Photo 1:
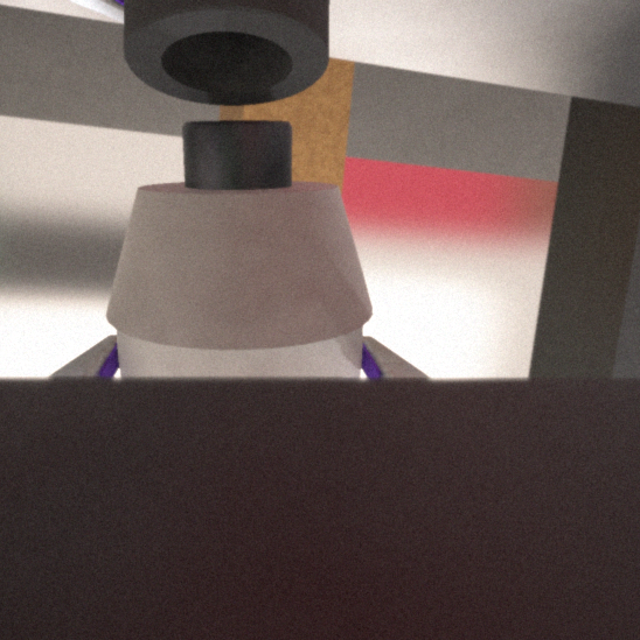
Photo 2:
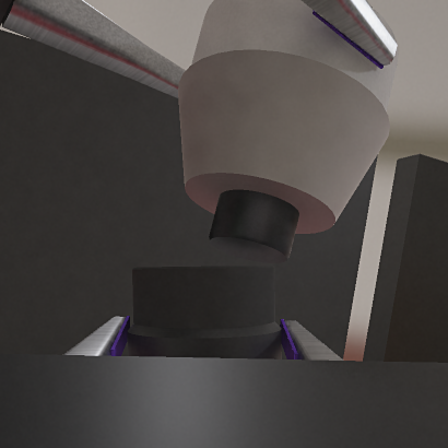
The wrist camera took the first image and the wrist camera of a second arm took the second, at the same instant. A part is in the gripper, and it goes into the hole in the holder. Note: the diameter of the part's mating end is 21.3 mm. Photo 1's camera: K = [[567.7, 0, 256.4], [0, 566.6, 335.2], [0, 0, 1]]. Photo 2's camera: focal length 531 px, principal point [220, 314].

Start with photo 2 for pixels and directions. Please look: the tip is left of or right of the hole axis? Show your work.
Tip at [248, 250], hole at [203, 266]
Gap along the axis ≈ 4.0 mm
Pushed straight in, it lands at [248, 266]
Its miss has a component of 44.3 px right
Scale that way ≈ 4.03 px/mm
Offset = 44.3 / 4.03 = 11.0 mm
Final answer: Right

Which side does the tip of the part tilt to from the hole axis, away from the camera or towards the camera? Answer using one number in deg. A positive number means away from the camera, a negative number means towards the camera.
-12

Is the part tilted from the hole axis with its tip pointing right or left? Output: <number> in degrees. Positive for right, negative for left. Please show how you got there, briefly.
Tip at [248, 250]
50 mm back along its center line: [292, 72]
If it were straight, that would be at [246, 48]
The difference has a component of 48.7 px right
At about 3.88 px/mm, that's 48.7 / 3.88 = 12.6 mm
Its rear end leans asin(12.6 / 50) = 15° that way, so its tip points left
Final answer: -15

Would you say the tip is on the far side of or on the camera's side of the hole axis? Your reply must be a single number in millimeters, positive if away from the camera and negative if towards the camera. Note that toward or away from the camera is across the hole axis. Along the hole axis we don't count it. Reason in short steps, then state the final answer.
Photo 2: tip at [248, 250], hole at [203, 266]
Photo 1: tip at [237, 122], hole at [227, 66]
Let g be the gap along the axis, d the offset away from photo 2's camera, and s the offset to the right in photo 2
s ≈ 11.0 mm
In photo 2 it looks 4.0 mm out along the axis: 1.0 g - 0.01 d = 4.0
In photo 1 it looks 2.0 mm across the axis (right is positive): 0.84 d - 0.54 s = 2.0
Solving: g = 4.1 mm, d = 9.5 mm
Final answer: 9.5
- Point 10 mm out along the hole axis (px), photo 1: [227, 125]
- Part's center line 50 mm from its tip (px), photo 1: [241, 363]
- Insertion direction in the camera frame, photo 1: [0.00, -1.00, 0.00]
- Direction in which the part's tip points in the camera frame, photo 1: [-0.01, -0.95, -0.32]
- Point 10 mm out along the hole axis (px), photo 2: [203, 224]
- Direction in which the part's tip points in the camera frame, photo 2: [-0.24, 0.96, -0.11]
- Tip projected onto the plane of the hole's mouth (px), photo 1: [237, 101]

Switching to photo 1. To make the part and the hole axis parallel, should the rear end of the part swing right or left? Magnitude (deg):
Left, 1 deg
